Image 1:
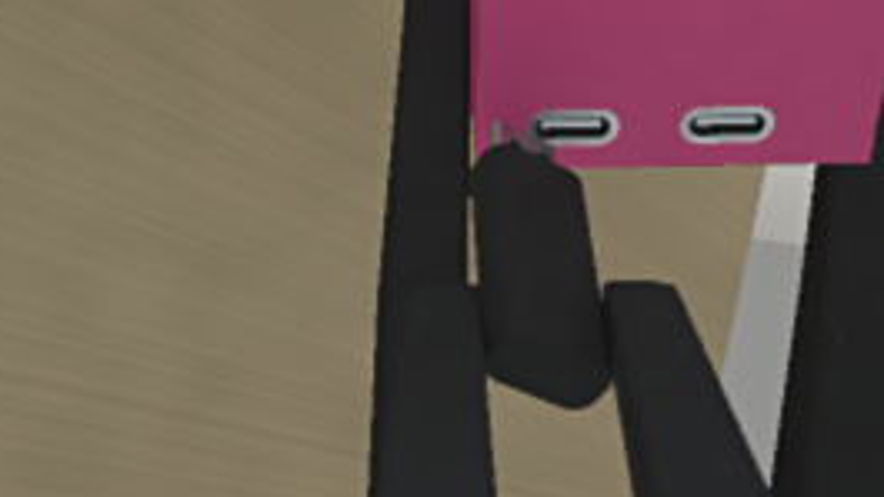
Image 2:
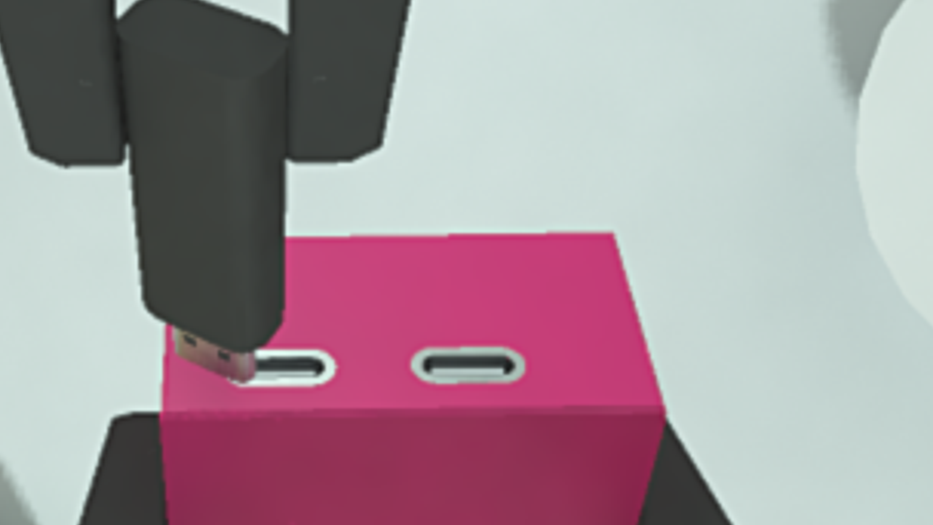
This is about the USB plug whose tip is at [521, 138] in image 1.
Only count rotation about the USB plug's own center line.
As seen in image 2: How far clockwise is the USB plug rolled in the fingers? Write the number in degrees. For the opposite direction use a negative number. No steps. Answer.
+31
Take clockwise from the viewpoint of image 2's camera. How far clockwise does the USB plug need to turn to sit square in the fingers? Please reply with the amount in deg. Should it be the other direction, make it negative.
-31
